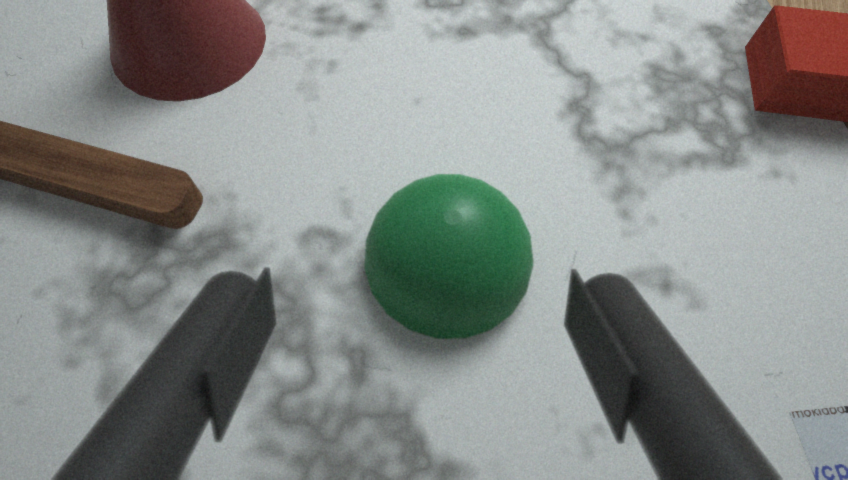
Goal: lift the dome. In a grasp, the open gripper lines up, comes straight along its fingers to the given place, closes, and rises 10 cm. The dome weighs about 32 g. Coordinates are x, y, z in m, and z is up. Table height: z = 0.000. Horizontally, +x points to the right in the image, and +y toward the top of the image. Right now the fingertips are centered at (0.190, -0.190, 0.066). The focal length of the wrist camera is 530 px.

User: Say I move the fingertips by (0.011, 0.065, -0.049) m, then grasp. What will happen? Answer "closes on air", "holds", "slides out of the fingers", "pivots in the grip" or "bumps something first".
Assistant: slides out of the fingers
